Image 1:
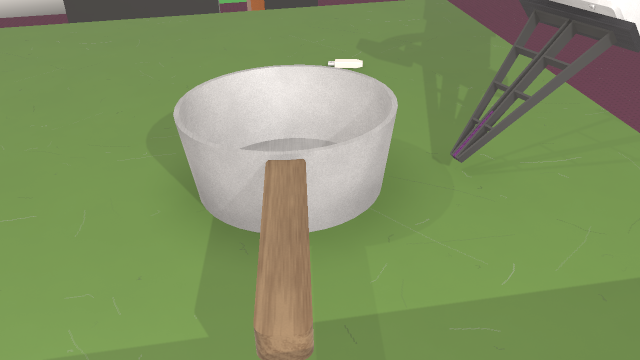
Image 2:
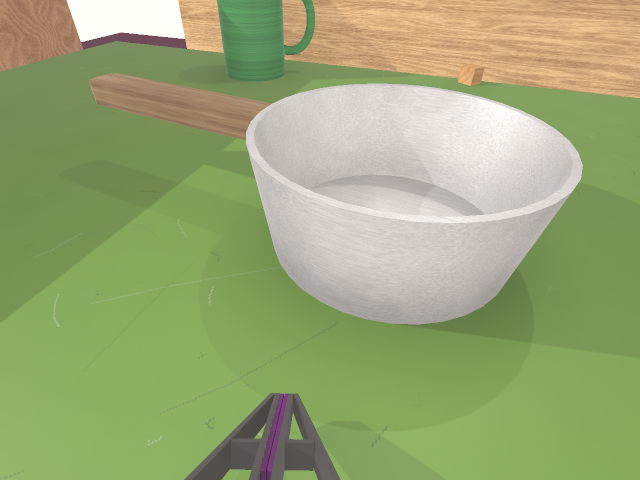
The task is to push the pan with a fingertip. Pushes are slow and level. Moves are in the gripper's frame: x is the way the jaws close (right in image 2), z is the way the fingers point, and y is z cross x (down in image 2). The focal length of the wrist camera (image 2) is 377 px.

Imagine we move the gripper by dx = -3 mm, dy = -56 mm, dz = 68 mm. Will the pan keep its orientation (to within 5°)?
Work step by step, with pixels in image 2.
The push goes from (284, 402) to (293, 233).
In image 2, it goes mostly up.
The center of mass is at (377, 195). Projected to the push's height, it's at (375, 212).
The push's line passes left of the center of mass.
Pushing up, left of the center of mass, turns it clockwise.
Answer: No.
